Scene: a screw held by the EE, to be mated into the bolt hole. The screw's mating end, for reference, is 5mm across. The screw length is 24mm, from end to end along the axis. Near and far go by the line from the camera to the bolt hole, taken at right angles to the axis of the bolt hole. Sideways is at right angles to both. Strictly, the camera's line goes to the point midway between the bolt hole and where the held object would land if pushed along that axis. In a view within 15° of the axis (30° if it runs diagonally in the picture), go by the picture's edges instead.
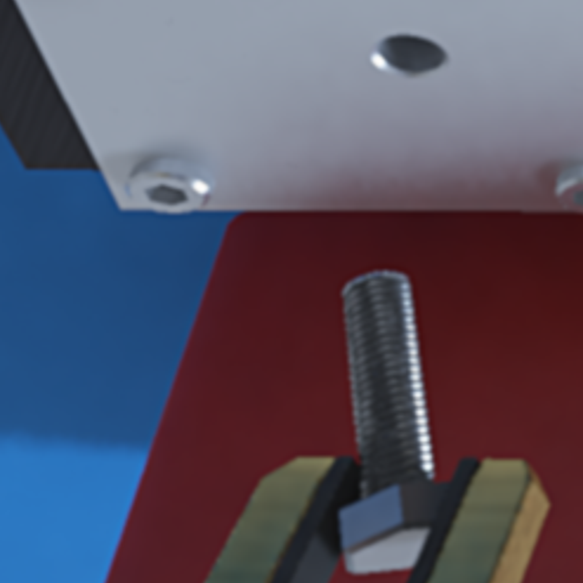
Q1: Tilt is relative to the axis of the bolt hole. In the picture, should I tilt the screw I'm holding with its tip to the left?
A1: No
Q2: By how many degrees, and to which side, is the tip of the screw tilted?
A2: 15.0° to the left
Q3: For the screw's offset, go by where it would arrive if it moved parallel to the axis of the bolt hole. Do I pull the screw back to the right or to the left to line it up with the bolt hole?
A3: left
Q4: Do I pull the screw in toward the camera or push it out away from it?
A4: Pull it in toward the camera, 5.7 mm.
